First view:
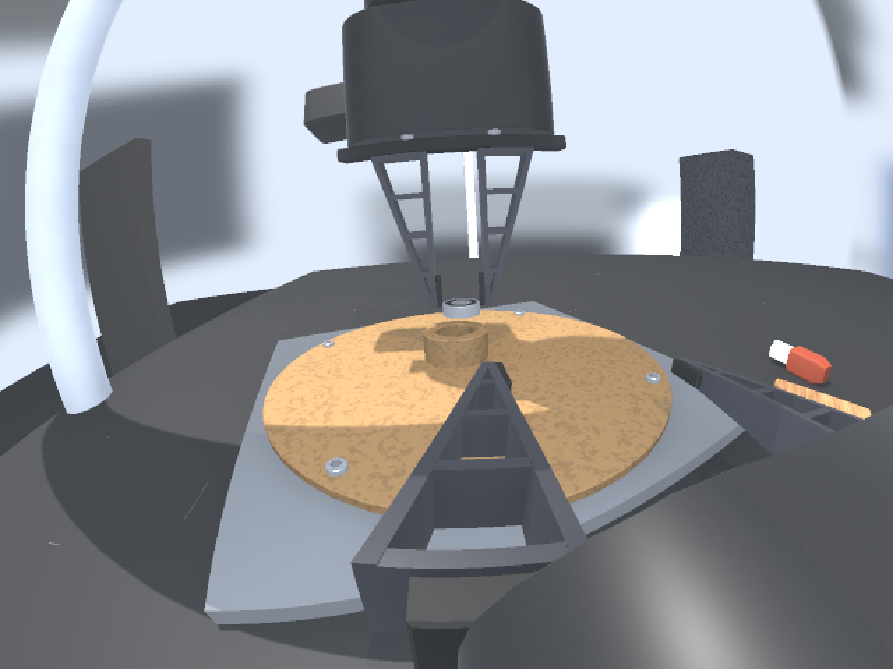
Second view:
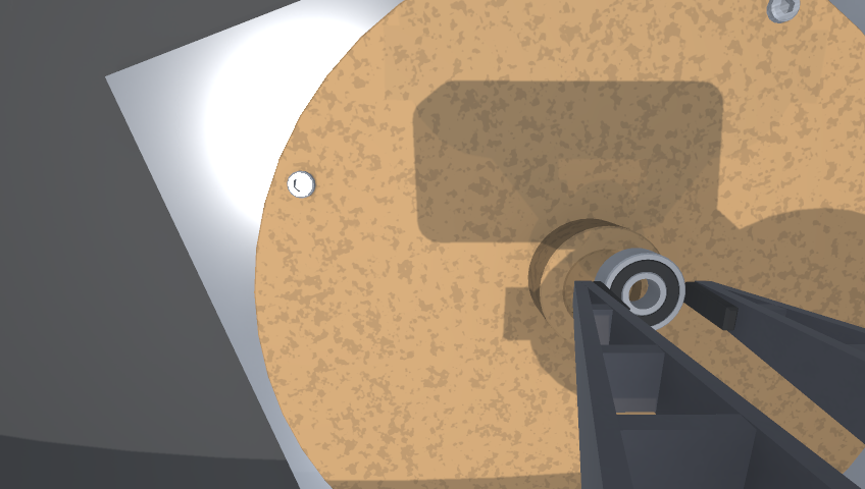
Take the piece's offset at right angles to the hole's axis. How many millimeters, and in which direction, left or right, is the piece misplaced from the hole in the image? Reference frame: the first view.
3 mm, right
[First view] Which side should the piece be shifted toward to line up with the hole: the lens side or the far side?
the lens side
